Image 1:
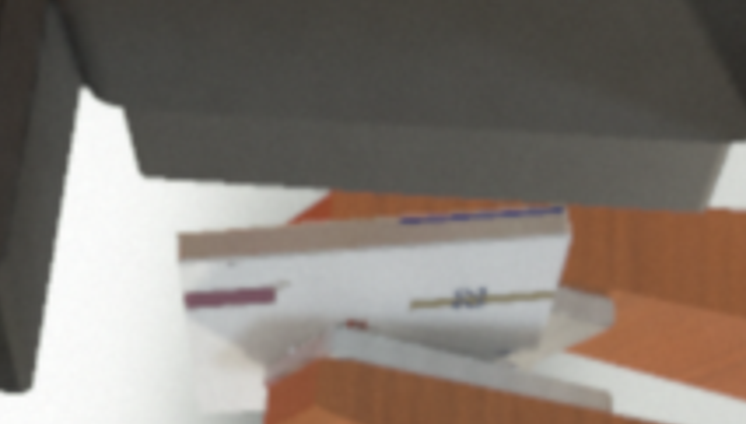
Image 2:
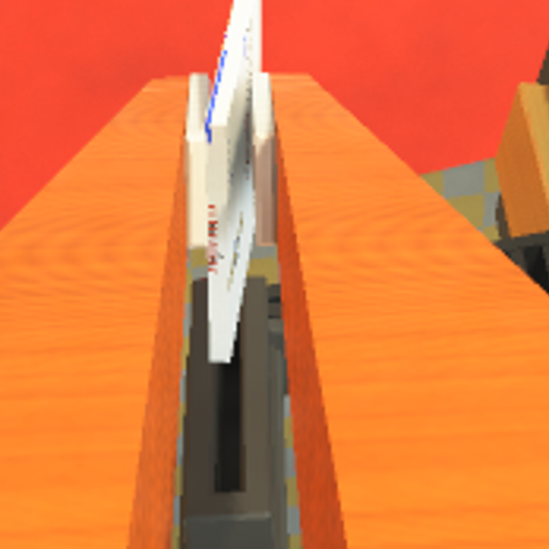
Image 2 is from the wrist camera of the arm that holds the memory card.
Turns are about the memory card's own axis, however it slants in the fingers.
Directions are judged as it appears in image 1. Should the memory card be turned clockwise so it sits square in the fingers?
yes
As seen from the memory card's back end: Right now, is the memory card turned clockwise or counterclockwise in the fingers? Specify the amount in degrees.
clockwise, 9.3°
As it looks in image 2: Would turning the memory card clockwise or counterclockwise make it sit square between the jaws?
counterclockwise
